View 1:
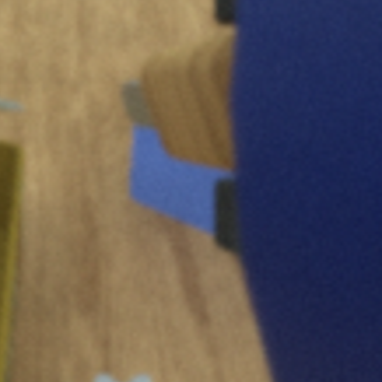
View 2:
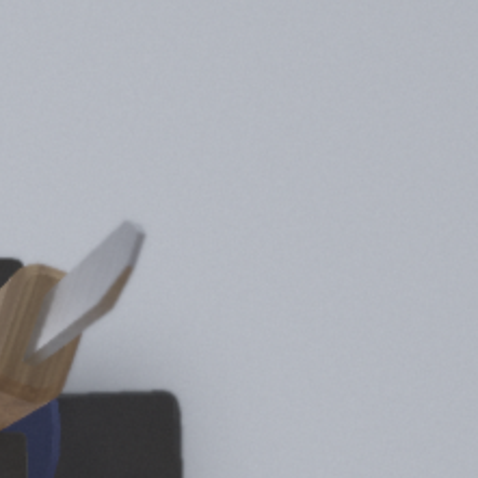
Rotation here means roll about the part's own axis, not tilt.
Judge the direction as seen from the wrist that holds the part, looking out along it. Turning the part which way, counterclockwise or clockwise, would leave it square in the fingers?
Clockwise
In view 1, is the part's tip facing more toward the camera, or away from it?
Away
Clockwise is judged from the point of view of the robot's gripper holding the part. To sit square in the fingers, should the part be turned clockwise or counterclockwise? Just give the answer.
Clockwise
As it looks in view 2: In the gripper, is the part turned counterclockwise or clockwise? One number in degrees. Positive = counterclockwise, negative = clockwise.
-20
